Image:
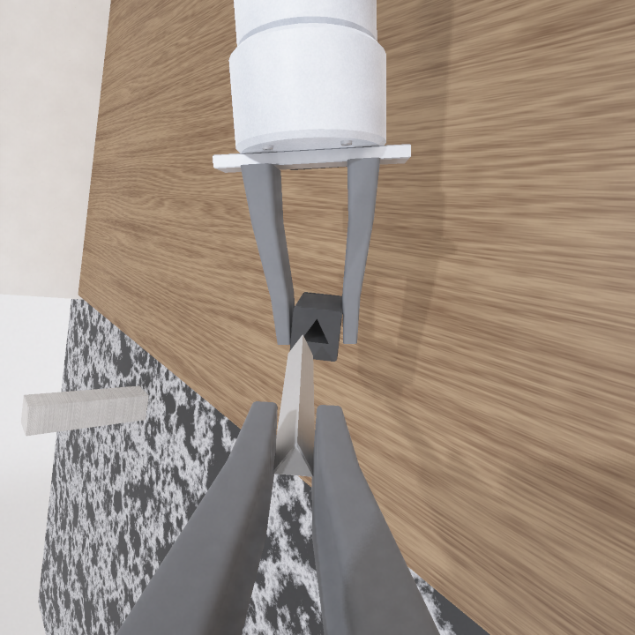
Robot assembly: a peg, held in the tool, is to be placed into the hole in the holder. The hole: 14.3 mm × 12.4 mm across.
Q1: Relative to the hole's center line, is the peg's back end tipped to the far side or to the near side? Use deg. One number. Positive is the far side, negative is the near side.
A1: 1
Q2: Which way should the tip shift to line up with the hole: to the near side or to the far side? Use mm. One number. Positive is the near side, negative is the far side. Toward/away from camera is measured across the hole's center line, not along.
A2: 3
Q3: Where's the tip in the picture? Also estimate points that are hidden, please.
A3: [301, 347]
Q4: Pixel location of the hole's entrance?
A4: [315, 334]
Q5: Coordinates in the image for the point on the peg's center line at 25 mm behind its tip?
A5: [300, 370]
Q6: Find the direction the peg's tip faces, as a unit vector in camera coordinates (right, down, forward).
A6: [-0.02, -0.29, 0.96]
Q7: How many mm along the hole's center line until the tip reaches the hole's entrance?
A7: 17 mm
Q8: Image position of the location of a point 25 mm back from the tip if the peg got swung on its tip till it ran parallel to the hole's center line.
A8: [293, 367]
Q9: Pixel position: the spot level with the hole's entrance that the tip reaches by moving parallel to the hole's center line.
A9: [305, 337]
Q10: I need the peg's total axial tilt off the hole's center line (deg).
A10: 6
